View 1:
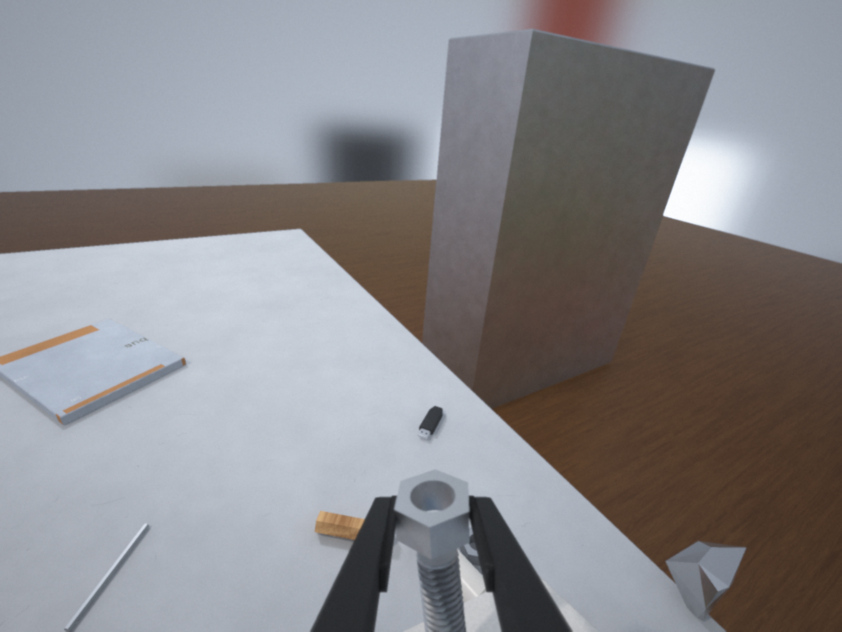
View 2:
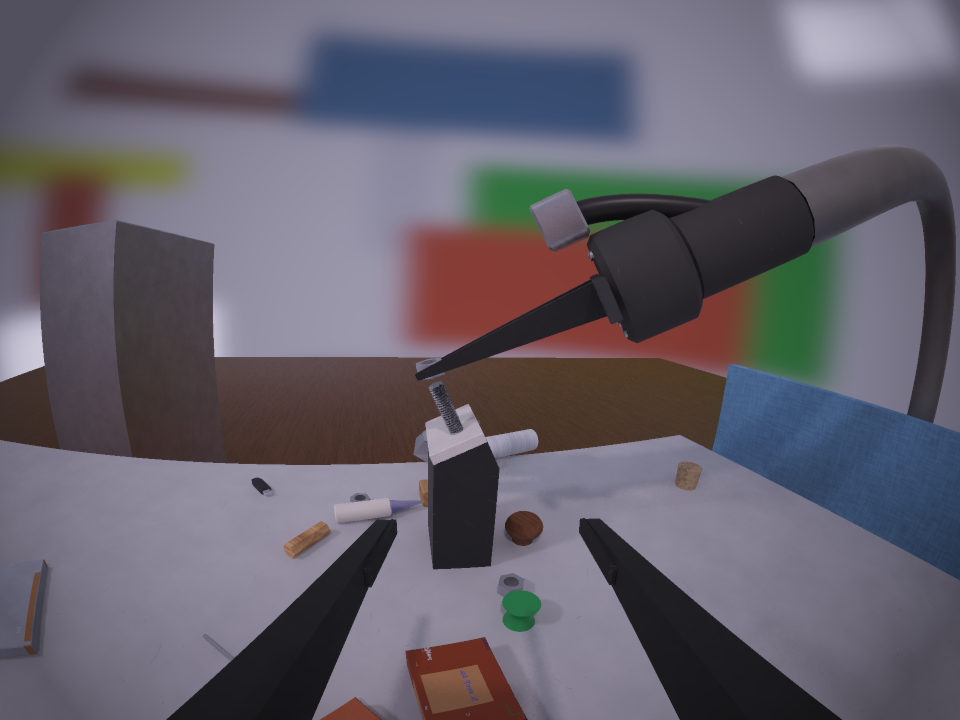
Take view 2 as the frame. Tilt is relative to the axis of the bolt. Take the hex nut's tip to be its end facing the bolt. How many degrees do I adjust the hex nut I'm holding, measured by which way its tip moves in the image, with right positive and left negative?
11.0°
